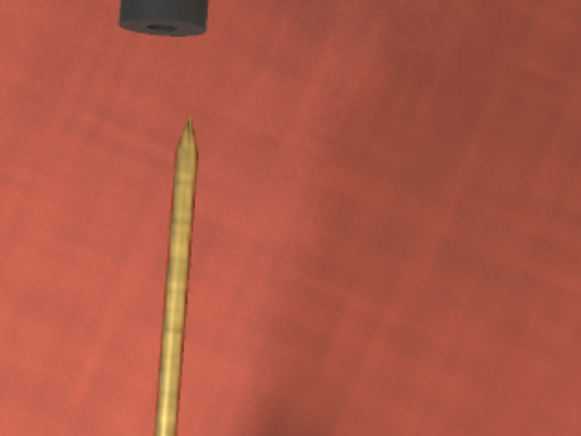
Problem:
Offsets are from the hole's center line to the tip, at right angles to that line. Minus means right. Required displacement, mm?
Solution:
2.8 mm

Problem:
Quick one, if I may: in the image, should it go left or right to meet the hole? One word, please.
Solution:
left

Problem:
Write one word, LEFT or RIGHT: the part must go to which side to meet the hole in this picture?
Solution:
LEFT

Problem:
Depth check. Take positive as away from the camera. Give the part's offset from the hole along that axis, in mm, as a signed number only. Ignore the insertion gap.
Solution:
+4.0

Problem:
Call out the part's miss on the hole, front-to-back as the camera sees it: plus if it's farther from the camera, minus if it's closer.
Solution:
+4.0 mm

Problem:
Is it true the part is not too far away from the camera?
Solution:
No
